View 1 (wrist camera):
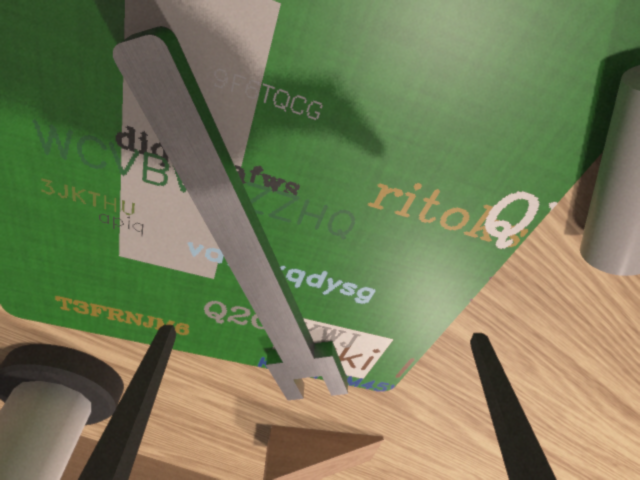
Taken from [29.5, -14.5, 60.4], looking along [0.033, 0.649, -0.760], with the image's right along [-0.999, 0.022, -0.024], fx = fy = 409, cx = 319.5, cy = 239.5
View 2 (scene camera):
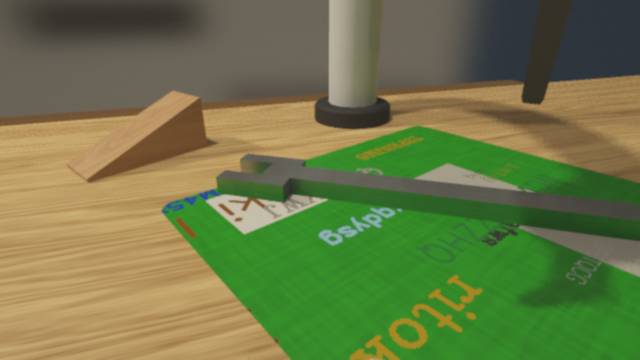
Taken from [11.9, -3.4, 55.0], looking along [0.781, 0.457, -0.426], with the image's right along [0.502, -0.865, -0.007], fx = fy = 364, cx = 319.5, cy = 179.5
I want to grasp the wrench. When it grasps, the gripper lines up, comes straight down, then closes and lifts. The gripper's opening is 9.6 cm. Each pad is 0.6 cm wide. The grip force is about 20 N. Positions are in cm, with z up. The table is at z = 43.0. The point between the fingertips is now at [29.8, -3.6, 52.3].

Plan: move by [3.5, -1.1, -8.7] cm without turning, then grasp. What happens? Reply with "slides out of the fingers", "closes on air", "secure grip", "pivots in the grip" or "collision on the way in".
pivots in the grip
